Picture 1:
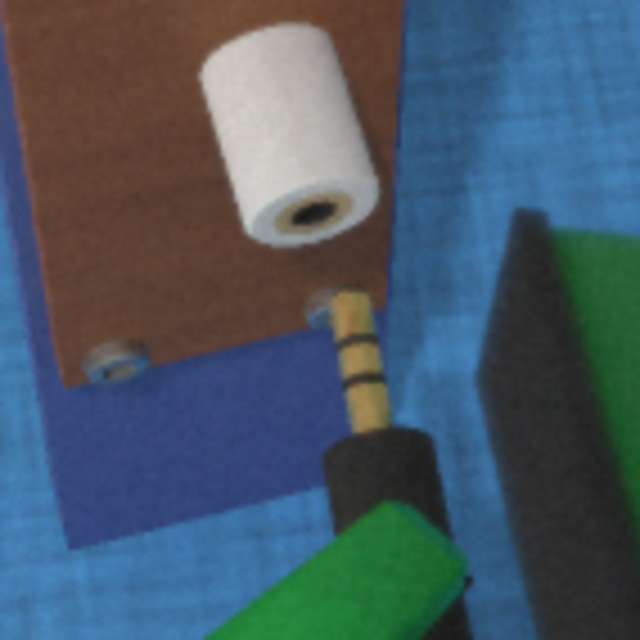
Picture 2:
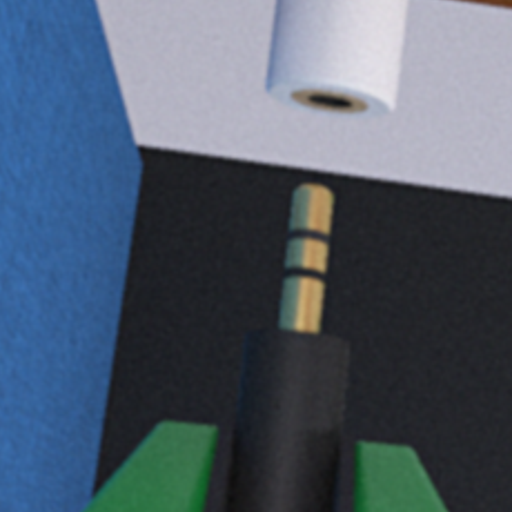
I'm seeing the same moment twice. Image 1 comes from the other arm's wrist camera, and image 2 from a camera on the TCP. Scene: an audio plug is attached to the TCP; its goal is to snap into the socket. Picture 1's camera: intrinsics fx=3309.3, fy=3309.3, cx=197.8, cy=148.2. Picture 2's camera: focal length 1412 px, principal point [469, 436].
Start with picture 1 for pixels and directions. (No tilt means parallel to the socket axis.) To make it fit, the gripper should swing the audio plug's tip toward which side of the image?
Left
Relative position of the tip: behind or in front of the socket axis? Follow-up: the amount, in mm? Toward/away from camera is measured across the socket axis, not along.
behind, 0.5 mm
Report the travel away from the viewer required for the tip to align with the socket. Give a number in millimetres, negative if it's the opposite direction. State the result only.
-0.5
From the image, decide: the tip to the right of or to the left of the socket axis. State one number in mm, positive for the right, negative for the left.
0.7
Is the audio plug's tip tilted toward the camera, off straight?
No.
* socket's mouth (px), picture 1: [313, 213]
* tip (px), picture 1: [348, 296]
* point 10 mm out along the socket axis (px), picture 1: [346, 318]
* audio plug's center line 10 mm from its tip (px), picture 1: [368, 406]
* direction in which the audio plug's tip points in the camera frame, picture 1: [-0.15, -0.87, 0.48]
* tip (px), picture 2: [314, 189]
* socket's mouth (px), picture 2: [329, 101]
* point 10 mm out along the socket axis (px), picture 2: [316, 211]
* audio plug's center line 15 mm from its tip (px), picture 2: [296, 351]
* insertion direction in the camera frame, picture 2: [0.12, -0.99, 0.04]
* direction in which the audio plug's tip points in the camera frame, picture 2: [0.09, -0.99, 0.15]
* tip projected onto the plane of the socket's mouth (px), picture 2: [324, 102]
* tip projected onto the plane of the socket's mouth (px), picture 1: [322, 213]
